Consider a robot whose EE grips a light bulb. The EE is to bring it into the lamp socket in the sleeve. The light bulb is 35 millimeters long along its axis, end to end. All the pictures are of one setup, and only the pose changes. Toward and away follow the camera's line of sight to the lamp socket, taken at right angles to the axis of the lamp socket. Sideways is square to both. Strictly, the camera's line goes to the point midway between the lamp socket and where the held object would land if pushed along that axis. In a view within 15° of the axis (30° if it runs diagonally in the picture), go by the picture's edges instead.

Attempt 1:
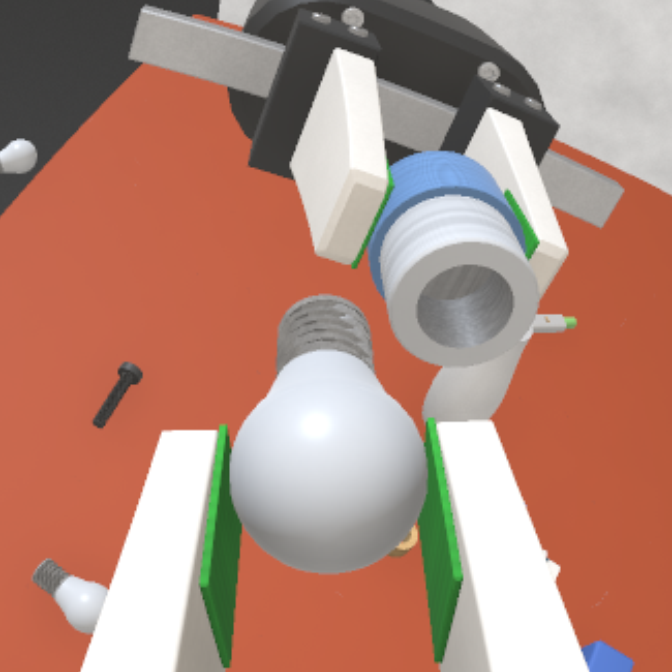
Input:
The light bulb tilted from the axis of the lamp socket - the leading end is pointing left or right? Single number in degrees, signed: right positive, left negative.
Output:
0.0
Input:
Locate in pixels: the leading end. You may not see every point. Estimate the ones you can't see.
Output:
(323, 331)
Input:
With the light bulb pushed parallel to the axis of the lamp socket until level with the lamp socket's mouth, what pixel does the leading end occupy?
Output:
(323, 319)
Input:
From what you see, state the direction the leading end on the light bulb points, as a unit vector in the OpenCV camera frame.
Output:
[0.03, -0.65, 0.76]

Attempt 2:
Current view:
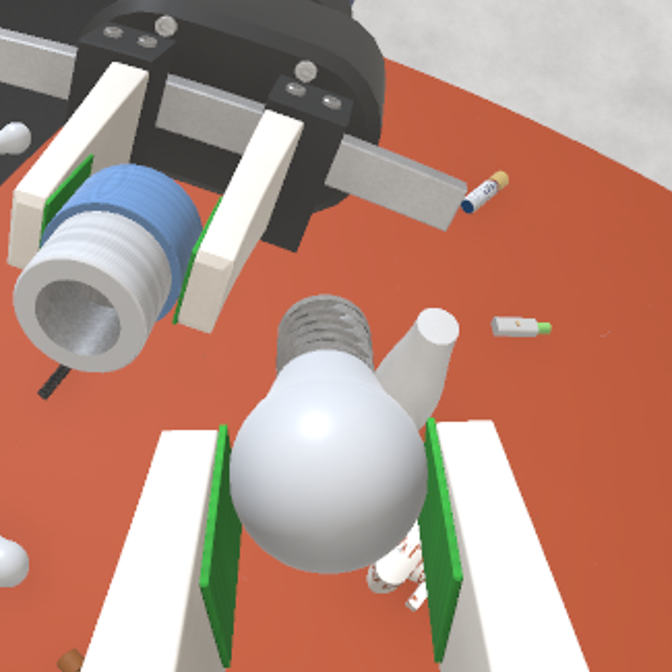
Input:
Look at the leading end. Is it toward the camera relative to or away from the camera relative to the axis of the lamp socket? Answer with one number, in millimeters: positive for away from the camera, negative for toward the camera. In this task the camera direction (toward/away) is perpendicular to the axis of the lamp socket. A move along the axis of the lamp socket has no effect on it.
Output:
-15
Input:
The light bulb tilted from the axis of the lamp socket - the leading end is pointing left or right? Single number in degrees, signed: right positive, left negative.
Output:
-6.1
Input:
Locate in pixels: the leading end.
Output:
(323, 331)
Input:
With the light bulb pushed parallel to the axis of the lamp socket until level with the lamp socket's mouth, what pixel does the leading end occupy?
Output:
(324, 327)
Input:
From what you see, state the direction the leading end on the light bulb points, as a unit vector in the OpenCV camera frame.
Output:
[0.03, -0.65, 0.76]

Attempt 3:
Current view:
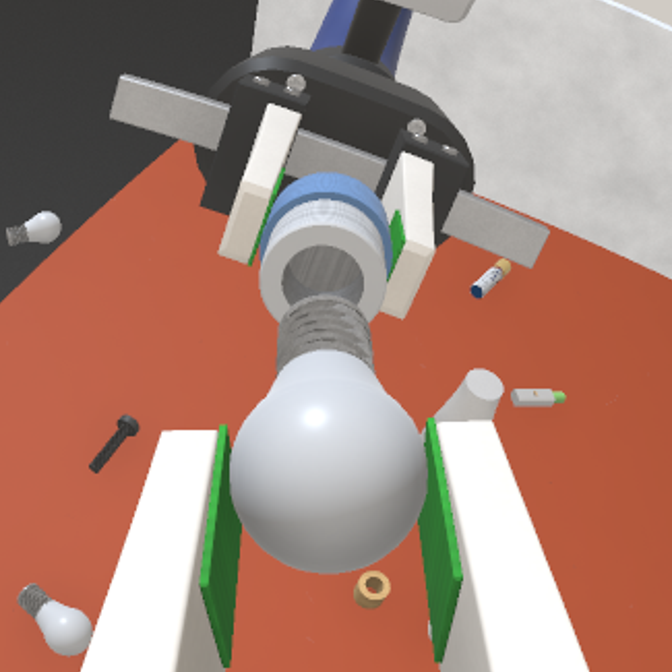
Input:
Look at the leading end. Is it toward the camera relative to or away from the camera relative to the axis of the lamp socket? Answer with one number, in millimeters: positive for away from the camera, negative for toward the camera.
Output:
-3
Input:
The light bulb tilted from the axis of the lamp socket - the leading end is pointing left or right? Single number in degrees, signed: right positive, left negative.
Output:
-4.2
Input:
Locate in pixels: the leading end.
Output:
(323, 331)
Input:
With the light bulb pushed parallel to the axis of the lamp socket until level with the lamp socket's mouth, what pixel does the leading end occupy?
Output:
(329, 265)
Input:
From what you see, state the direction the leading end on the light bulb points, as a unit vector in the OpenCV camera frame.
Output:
[0.03, -0.65, 0.76]

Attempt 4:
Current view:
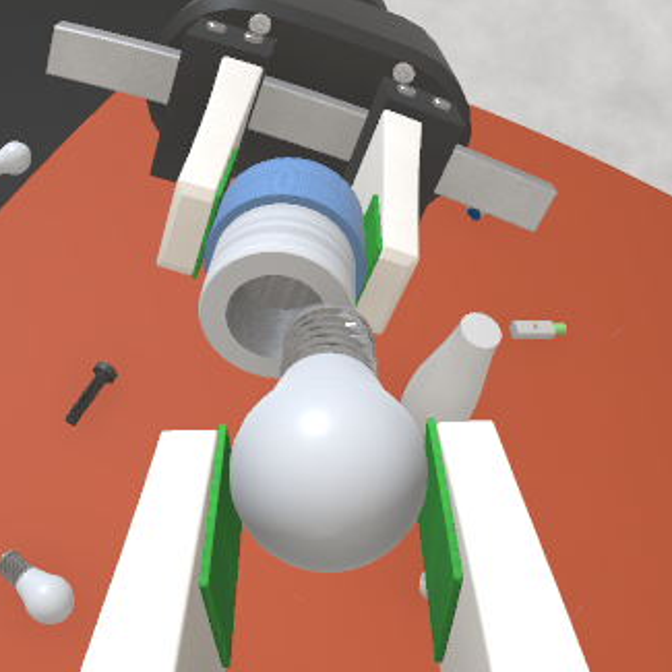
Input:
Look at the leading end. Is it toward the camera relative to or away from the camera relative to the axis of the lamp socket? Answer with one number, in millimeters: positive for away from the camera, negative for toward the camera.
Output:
2
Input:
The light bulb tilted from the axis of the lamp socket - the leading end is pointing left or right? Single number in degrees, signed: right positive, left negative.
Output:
-1.1
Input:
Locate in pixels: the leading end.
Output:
(329, 340)
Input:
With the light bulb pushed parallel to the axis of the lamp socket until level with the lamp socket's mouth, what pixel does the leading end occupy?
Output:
(329, 335)
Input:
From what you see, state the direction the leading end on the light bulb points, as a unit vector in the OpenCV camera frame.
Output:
[0.06, -0.60, 0.80]

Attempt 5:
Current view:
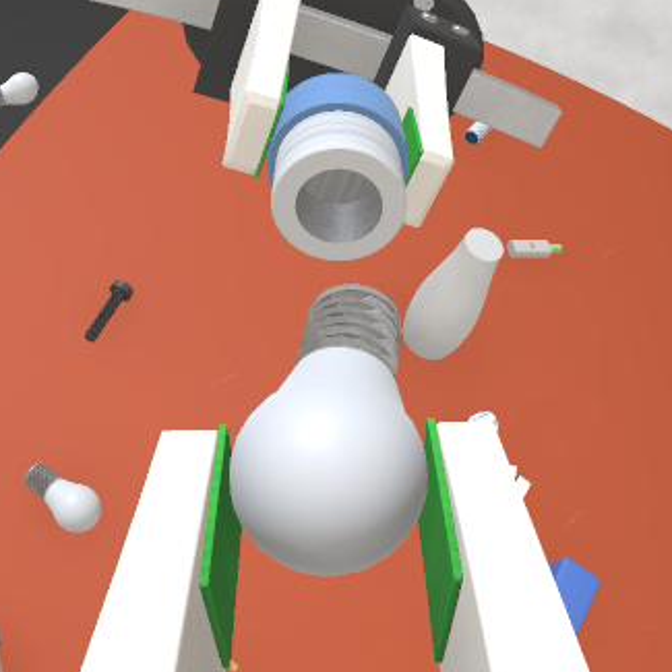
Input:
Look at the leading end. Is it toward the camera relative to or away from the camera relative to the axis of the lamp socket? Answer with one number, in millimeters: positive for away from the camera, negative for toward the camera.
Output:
2
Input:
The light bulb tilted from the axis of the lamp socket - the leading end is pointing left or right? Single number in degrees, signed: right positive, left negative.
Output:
7.1
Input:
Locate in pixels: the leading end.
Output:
(355, 319)
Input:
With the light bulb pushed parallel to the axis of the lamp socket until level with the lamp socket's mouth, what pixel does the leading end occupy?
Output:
(351, 218)
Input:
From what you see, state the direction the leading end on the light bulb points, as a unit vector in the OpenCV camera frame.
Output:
[0.19, -0.71, 0.68]

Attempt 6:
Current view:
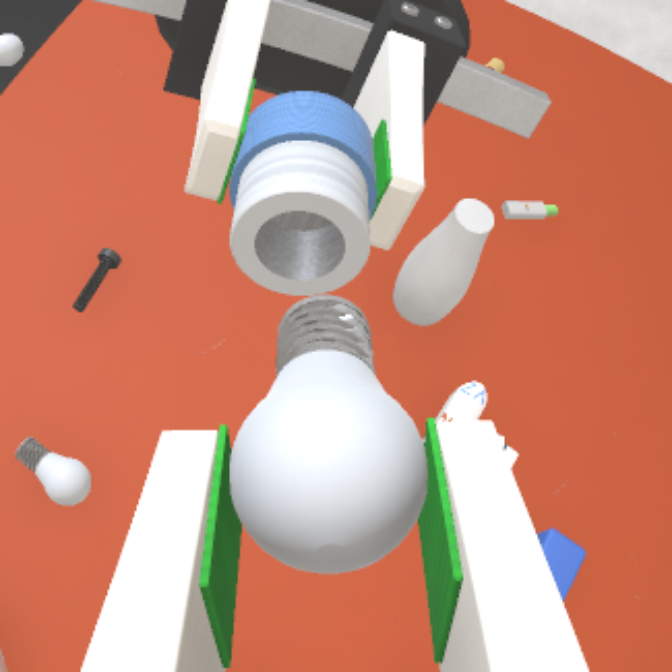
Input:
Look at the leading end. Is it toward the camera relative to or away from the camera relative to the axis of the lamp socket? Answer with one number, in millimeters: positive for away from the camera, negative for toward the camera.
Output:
0
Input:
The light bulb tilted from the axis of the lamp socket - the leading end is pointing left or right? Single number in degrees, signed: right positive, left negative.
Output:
-1.7
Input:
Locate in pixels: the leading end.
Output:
(323, 331)
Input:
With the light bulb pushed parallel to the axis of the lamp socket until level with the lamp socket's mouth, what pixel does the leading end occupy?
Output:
(325, 246)
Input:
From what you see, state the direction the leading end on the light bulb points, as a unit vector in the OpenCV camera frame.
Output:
[0.03, -0.65, 0.76]

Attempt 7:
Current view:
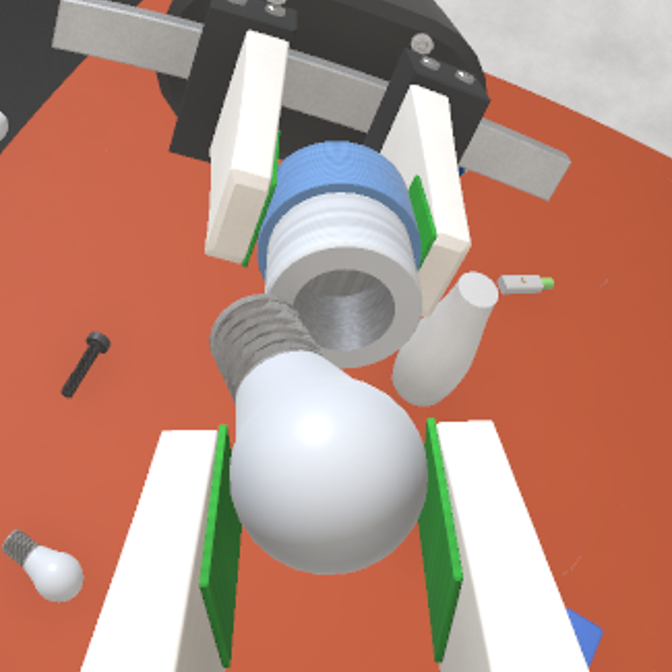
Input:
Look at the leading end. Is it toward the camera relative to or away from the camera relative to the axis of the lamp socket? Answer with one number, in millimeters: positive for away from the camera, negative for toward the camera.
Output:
1
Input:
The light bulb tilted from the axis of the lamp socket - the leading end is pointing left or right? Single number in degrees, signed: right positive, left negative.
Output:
-20.8
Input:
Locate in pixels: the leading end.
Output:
(253, 330)
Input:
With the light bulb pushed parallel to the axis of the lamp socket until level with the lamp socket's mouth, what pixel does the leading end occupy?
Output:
(254, 315)
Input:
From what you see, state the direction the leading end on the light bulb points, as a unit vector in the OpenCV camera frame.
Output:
[-0.33, -0.65, 0.69]
